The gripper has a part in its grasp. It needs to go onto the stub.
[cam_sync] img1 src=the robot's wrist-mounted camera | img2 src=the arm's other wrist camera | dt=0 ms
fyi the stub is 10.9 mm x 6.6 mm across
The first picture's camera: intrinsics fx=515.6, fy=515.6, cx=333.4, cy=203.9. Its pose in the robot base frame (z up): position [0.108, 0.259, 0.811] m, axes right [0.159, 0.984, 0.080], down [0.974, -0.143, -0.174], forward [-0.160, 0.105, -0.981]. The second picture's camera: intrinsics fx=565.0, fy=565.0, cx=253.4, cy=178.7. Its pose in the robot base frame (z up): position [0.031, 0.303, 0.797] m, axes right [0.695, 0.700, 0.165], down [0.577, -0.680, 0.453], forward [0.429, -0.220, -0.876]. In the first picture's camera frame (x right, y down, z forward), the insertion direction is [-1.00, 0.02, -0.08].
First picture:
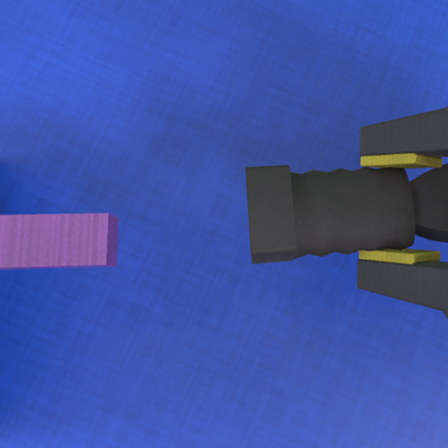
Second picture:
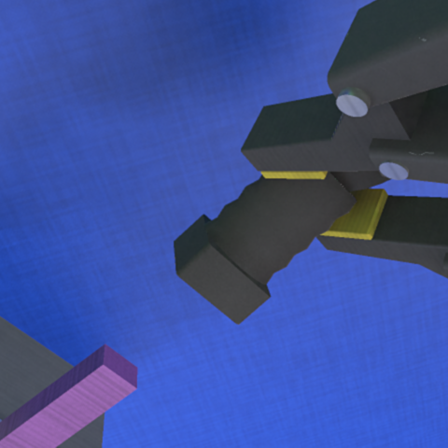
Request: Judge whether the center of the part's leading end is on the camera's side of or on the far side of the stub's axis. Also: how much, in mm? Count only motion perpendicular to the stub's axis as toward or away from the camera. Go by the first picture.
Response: Far side, 0.9 mm

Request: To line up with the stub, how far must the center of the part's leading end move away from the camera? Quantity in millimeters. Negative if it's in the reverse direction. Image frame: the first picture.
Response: -0.9

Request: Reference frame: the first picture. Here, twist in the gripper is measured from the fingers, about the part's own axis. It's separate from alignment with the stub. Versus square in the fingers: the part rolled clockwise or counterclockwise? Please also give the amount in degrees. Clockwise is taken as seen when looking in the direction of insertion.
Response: Clockwise, 14°

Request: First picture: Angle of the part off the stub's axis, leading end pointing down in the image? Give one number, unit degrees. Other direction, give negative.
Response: 3

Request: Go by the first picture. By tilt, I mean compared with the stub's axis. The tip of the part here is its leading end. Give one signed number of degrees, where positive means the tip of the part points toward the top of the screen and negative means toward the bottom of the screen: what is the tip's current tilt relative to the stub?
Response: -3

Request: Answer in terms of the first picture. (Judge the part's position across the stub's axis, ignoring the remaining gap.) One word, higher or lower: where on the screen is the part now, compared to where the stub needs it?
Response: higher

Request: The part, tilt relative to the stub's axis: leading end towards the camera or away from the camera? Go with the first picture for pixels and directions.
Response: Towards

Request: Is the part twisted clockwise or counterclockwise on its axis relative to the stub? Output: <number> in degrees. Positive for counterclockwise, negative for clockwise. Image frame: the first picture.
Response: -4

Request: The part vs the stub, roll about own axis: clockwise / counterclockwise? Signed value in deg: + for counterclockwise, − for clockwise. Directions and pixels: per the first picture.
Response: -4
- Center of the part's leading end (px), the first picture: (248, 217)
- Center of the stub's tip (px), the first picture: (112, 240)
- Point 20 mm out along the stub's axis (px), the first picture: (206, 238)
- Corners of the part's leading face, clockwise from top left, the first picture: (244, 165), (246, 185), (251, 264), (250, 255)
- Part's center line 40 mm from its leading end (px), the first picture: (420, 205)
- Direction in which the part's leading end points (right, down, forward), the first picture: [-0.99, 0.07, -0.16]
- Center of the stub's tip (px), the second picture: (121, 366)
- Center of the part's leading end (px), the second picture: (204, 282)
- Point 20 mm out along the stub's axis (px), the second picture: (186, 317)
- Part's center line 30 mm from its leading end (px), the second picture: (306, 192)
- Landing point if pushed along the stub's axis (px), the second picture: (107, 355)
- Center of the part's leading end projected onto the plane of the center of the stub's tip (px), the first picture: (113, 219)

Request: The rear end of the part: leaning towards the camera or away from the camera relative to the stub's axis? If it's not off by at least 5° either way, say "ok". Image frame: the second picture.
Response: ok
